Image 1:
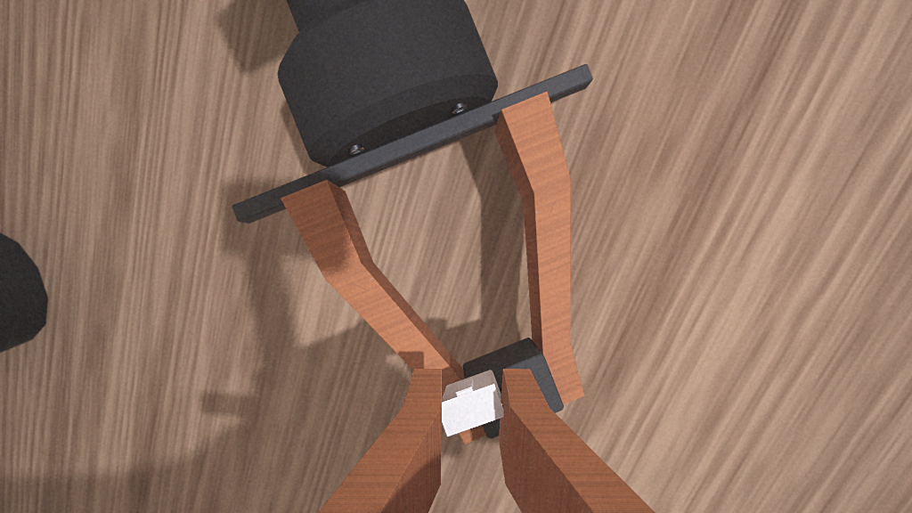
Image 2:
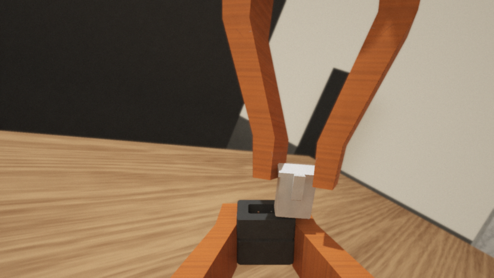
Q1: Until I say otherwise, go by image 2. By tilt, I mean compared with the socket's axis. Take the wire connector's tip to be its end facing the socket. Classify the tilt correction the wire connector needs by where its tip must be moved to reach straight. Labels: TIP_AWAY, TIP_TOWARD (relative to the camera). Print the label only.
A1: TIP_TOWARD
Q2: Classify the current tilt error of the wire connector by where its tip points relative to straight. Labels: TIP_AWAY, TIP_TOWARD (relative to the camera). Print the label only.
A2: TIP_AWAY
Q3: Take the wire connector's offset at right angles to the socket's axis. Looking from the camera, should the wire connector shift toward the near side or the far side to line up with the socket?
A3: Far side
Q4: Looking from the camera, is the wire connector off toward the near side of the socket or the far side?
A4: Near side
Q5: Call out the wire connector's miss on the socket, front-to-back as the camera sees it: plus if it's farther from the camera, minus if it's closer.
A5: -6 mm
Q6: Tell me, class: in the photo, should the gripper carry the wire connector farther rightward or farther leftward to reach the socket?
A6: It should carry it farther leftward.
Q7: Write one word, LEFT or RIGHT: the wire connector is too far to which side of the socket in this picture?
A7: RIGHT
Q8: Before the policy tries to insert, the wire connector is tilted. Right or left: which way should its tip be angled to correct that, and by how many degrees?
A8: Right, 5 degrees
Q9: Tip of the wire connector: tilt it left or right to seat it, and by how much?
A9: Right by 5°
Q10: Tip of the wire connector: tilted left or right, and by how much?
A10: Left by 5°
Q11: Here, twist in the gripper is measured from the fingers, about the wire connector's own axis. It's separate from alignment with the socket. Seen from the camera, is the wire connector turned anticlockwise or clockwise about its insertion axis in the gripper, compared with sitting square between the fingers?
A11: Anticlockwise
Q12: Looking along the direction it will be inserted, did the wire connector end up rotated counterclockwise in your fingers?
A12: Yes
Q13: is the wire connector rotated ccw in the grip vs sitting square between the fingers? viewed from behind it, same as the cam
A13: yes
